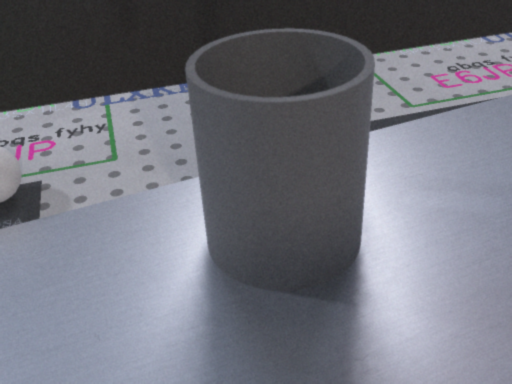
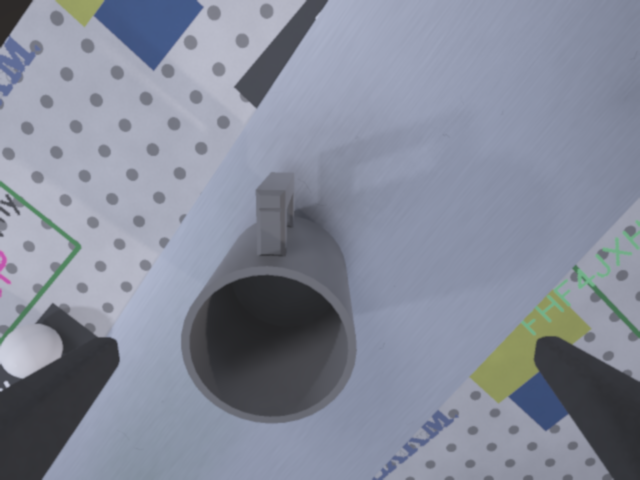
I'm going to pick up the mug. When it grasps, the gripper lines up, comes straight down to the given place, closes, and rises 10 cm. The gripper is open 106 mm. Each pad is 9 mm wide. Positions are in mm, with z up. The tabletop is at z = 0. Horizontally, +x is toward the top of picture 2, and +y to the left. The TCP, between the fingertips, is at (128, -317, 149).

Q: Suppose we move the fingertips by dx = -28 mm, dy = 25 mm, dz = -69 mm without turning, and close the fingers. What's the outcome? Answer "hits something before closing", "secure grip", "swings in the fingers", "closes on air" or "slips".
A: secure grip

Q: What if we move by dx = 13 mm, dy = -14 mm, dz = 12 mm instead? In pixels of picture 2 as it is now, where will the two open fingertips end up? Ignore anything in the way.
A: (148, 324) and (629, 323)

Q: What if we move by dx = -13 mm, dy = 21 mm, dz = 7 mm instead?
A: (27, 413) and (454, 414)
